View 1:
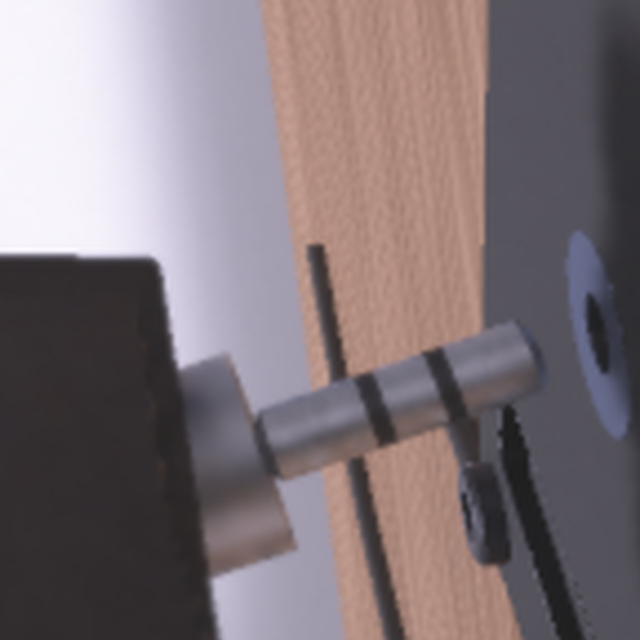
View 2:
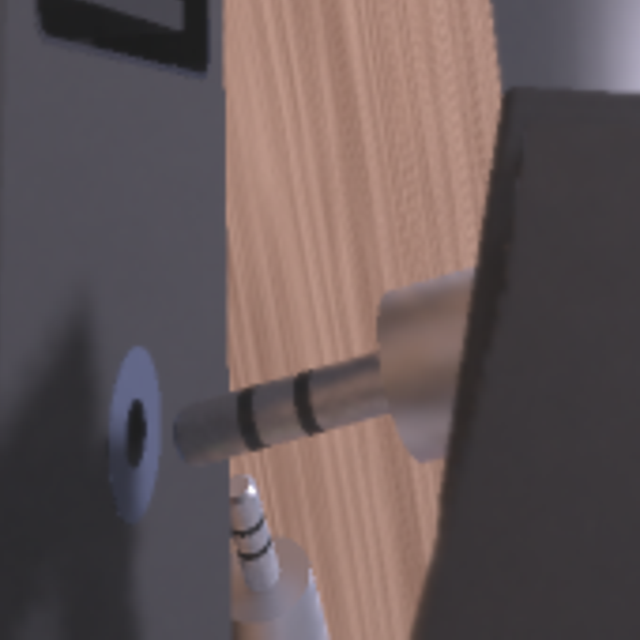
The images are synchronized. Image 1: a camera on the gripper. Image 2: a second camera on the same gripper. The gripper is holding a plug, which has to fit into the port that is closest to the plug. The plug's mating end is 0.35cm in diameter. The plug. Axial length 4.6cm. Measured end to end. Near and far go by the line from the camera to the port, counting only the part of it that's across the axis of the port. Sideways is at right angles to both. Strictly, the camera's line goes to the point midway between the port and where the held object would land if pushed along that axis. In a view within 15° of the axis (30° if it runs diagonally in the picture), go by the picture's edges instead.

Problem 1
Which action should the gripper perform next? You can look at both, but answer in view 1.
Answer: Tilt the plug's tail end 12° toward the top of the picture and 5° to the near side, pivoting on its tip. Shift the plug 0.6 mm toward the top of the picture and 0.9 mm to the far side. Then push it straight in.
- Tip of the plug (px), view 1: [538, 353]
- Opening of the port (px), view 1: [597, 333]
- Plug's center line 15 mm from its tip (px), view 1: [241, 455]
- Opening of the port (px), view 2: [135, 433]
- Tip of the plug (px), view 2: [182, 438]
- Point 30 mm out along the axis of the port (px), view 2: [638, 400]
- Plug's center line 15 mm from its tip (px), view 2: [422, 371]
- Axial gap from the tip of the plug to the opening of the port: 3.1 mm
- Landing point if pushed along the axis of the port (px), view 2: [129, 441]
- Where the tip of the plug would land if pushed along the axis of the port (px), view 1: [604, 345]
